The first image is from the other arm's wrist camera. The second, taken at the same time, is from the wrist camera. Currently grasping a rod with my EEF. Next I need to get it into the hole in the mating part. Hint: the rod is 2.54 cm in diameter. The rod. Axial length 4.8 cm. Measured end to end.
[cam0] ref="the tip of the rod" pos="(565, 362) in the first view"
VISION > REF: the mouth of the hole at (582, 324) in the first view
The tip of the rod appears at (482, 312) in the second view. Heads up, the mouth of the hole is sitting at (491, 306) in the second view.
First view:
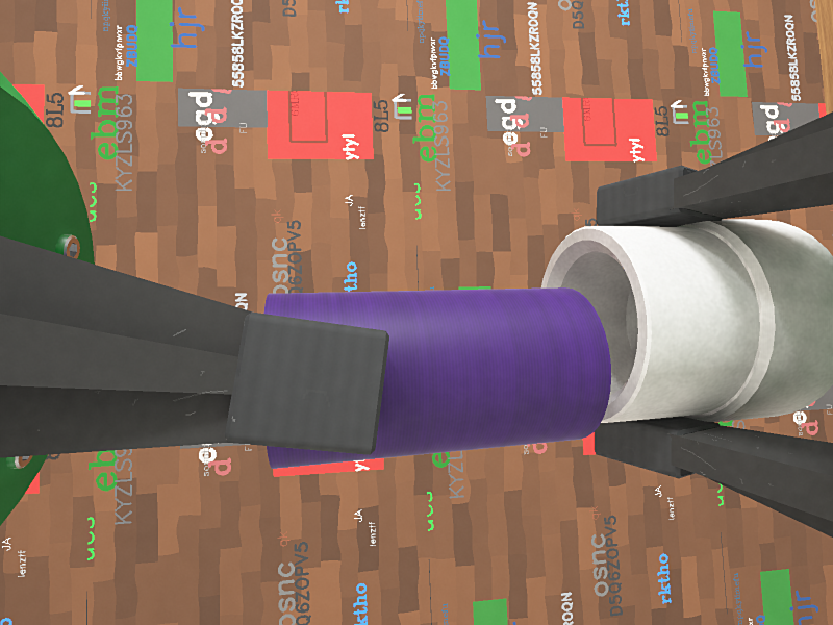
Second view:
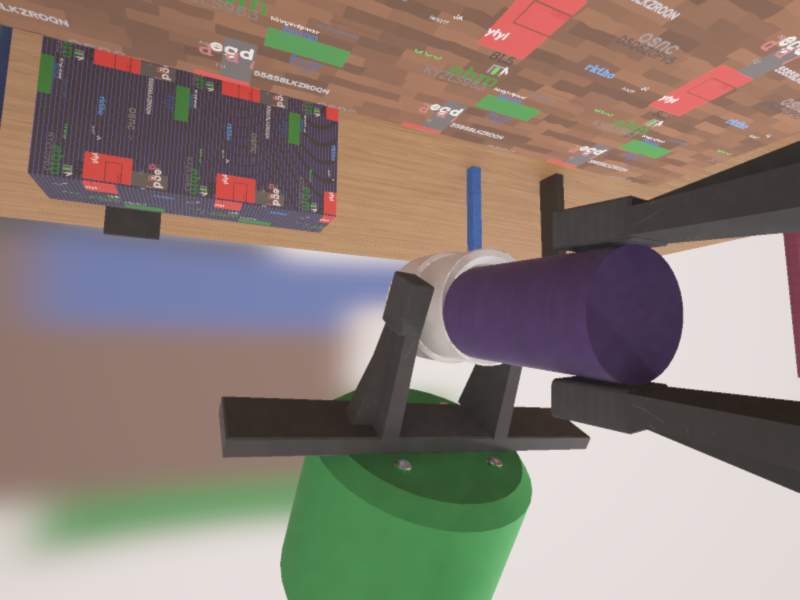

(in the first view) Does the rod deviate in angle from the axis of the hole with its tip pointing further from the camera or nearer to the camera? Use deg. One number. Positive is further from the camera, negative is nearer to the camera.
0
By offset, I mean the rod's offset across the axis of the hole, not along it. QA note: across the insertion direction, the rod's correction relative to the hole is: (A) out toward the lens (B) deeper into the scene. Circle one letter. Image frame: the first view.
B
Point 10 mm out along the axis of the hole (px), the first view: (529, 326)
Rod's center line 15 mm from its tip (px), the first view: (481, 367)
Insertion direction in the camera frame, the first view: [0.98, -0.03, 0.22]
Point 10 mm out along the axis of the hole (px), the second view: (513, 306)
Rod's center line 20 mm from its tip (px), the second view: (532, 313)
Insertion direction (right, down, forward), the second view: [-0.42, 0.01, 0.91]
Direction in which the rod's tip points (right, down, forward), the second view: [-0.42, 0.01, 0.91]
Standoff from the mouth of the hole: 4.9 mm
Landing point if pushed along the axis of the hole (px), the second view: (472, 312)
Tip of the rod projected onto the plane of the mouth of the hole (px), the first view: (591, 361)
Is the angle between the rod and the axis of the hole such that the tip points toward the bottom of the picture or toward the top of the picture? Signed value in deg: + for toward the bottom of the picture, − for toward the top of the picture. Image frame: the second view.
0
